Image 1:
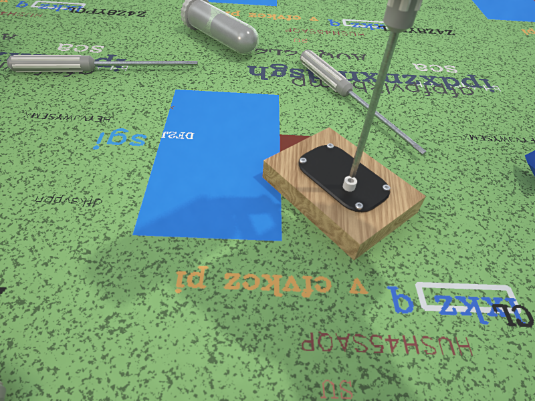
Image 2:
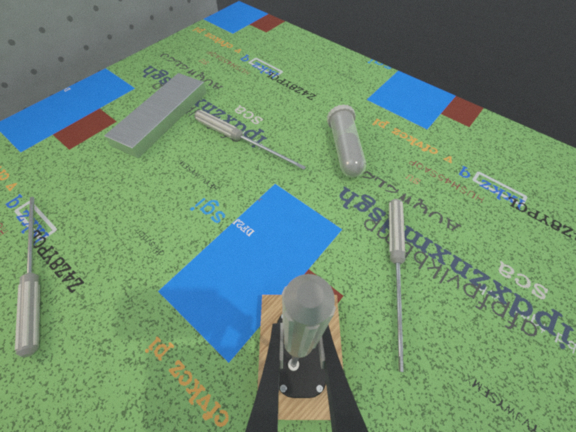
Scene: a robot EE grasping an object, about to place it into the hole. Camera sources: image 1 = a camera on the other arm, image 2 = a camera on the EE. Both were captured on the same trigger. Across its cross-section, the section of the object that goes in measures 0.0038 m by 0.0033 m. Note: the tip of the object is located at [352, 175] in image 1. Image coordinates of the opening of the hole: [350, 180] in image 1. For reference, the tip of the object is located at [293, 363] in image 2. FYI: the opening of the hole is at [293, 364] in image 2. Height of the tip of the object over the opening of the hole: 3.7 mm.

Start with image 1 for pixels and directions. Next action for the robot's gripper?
It's lined up and straight, so slide it straight in.
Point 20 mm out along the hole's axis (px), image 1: [358, 154]
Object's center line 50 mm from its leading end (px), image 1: [374, 100]
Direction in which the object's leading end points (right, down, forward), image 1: [-0.06, 0.67, 0.74]
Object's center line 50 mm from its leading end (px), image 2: [296, 353]
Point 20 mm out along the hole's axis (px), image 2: [294, 360]
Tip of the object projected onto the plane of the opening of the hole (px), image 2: [293, 364]
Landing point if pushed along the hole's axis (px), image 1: [350, 180]
